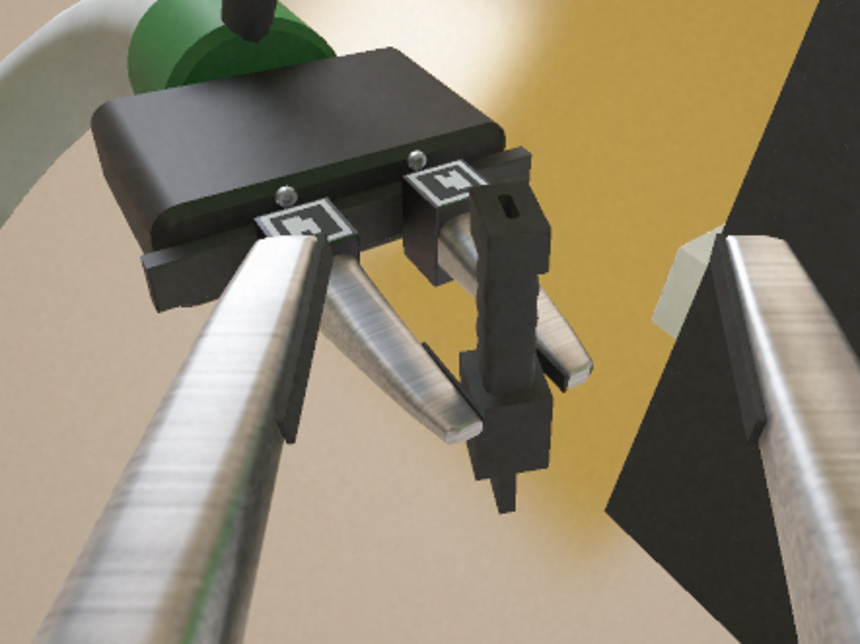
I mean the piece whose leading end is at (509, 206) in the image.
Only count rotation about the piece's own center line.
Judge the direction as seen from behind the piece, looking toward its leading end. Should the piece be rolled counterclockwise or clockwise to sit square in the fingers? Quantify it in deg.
clockwise, 21°

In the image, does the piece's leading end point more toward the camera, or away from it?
toward

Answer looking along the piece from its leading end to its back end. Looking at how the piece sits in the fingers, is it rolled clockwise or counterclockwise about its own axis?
clockwise

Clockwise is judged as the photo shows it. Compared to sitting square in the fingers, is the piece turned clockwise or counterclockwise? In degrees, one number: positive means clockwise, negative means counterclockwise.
21
